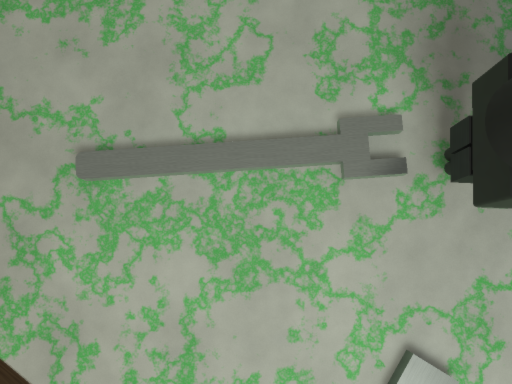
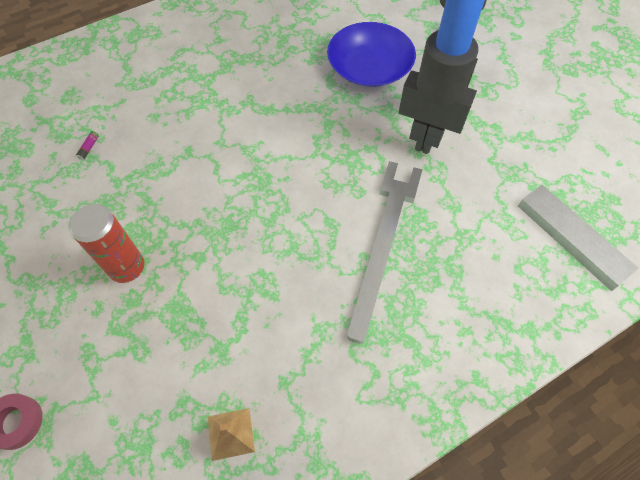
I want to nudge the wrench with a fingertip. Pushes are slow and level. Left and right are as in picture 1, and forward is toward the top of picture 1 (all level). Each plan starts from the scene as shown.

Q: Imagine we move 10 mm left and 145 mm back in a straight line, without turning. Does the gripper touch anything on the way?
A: No.

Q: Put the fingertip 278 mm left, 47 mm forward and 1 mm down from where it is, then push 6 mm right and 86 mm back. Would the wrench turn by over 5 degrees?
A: Yes

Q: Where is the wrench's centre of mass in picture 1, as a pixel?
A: (255, 155)

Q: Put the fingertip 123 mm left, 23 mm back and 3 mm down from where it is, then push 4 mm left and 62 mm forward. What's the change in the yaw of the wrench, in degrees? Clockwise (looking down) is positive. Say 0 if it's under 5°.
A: -20

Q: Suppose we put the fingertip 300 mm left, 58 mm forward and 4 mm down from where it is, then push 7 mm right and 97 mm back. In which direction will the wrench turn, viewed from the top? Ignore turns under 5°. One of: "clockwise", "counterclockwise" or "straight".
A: counterclockwise

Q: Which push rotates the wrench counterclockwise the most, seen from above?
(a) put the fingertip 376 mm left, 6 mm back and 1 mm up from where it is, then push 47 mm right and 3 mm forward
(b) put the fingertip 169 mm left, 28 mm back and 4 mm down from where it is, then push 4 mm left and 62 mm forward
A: (b)

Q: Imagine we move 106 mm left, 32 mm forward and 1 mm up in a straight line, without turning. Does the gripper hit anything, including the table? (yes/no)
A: yes

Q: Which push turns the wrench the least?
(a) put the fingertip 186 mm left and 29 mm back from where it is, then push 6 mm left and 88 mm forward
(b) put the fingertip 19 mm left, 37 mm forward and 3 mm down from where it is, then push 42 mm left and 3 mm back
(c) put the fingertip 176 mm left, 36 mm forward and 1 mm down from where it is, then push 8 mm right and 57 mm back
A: (b)

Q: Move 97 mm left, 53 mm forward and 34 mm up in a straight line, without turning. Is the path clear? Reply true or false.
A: true
